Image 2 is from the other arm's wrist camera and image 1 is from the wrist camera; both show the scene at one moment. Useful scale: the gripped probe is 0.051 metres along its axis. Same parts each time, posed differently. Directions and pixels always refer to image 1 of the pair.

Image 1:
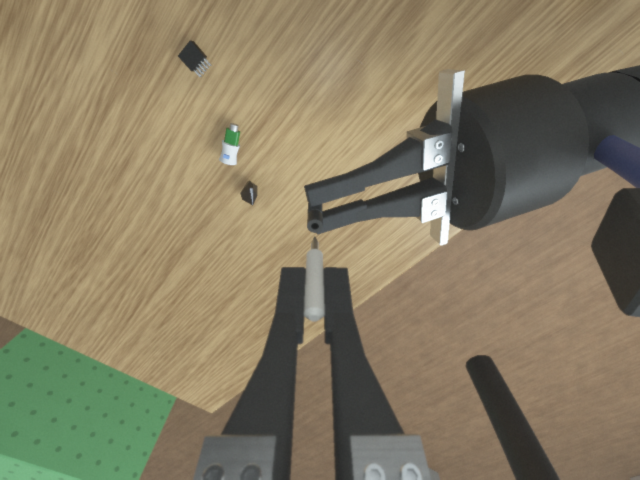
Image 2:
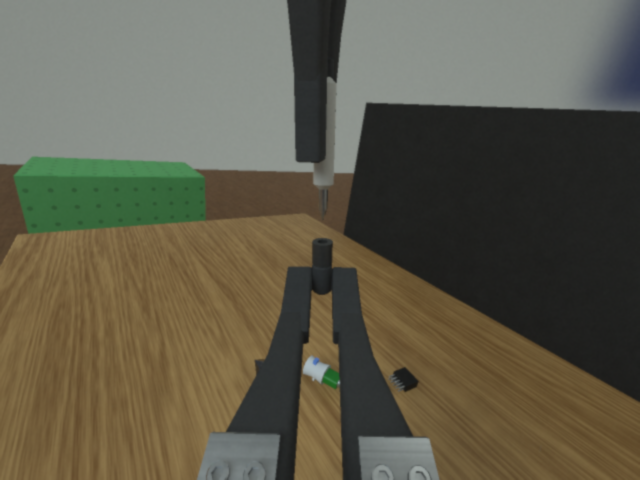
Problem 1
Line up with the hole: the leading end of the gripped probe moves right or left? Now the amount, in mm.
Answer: 0 mm
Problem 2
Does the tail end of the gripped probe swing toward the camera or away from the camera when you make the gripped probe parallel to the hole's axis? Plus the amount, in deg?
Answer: 0°
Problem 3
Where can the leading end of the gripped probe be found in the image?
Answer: (314, 236)

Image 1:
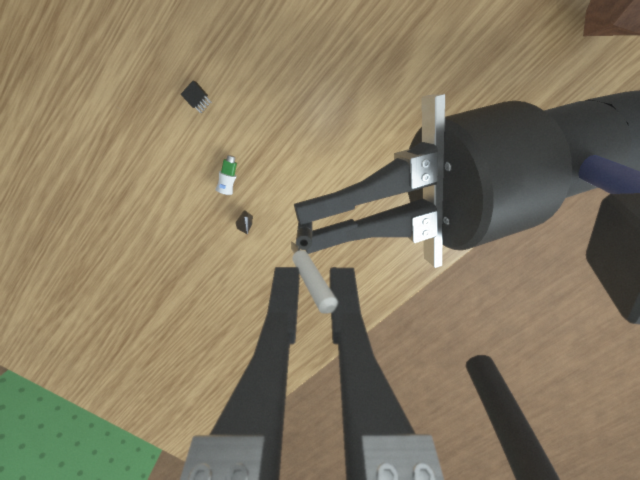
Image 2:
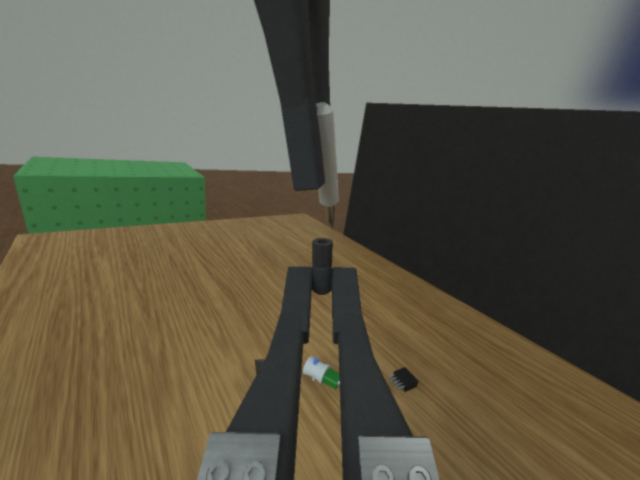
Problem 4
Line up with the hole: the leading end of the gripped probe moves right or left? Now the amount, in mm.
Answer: right, 7 mm
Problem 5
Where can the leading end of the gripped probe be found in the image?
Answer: (291, 241)

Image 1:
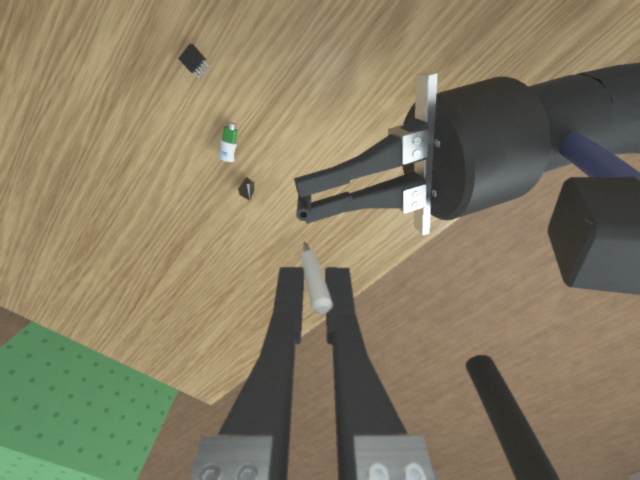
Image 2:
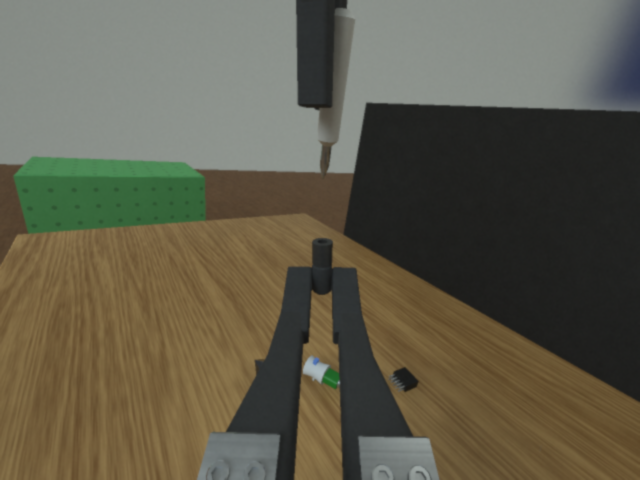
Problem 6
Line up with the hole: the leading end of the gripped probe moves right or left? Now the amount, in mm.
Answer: left, 1 mm
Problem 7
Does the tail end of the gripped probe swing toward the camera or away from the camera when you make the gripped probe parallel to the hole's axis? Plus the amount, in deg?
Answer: away, 9°
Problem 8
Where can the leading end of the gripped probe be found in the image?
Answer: (304, 241)

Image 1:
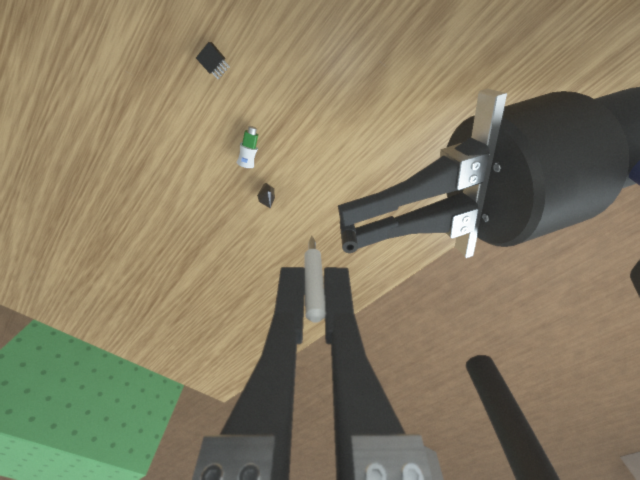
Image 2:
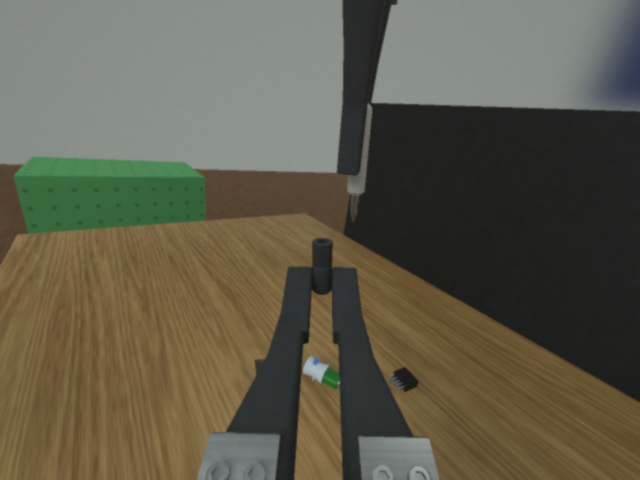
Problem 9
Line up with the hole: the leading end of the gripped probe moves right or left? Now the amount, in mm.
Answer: right, 20 mm
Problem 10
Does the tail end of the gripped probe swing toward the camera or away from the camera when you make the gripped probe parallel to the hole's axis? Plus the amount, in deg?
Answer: away, 1°
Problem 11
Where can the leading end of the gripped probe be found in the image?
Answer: (311, 235)

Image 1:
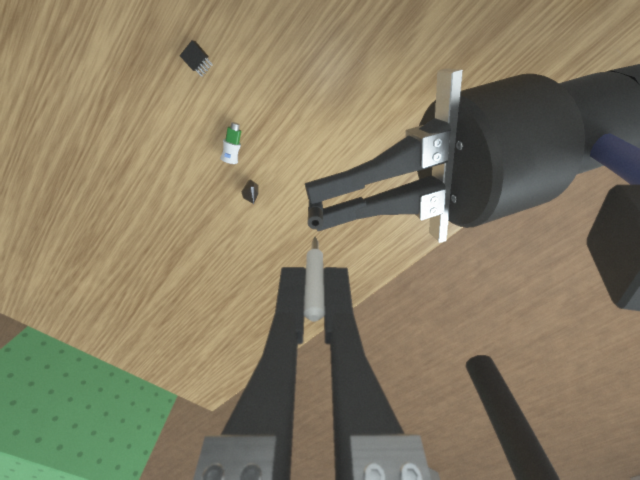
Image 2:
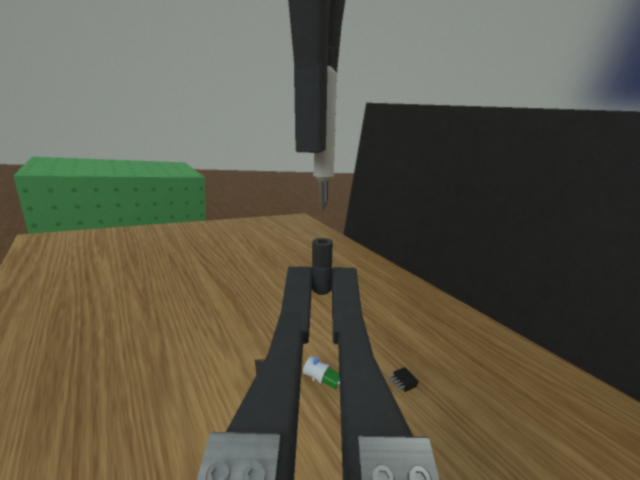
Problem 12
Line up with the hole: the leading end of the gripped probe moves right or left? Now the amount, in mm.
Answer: 0 mm
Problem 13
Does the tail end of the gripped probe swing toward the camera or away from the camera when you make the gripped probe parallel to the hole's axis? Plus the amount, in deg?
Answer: 0°
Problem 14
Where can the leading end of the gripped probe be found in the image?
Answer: (315, 236)
